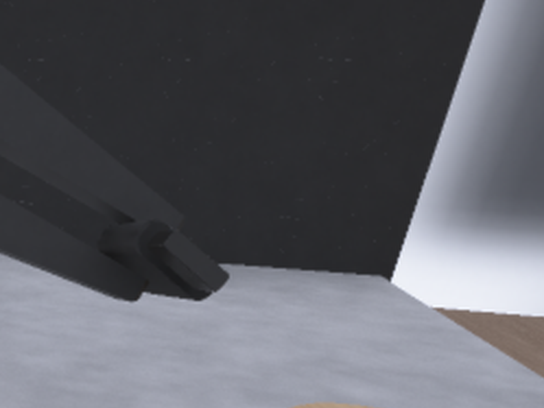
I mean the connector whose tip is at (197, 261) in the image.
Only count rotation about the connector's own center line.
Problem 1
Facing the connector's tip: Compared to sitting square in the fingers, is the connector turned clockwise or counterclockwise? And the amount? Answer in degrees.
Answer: 10° clockwise
